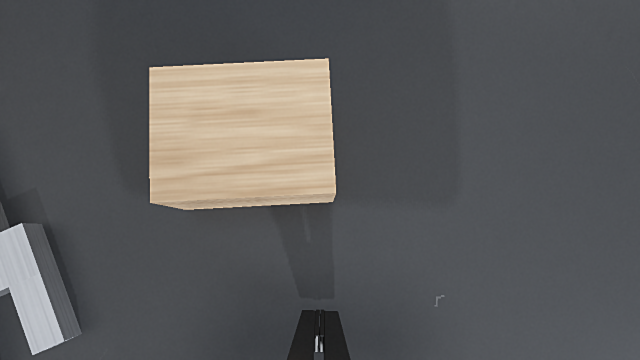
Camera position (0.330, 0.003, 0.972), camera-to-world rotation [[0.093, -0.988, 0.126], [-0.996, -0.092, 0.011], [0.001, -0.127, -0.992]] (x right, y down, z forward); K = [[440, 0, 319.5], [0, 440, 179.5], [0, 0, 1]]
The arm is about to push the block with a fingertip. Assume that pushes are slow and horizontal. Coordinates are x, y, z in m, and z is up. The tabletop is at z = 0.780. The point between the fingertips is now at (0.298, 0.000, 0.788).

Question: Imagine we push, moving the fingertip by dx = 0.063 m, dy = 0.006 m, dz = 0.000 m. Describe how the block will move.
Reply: It slides, and turns counterclockwise by about 20° (seen from above).
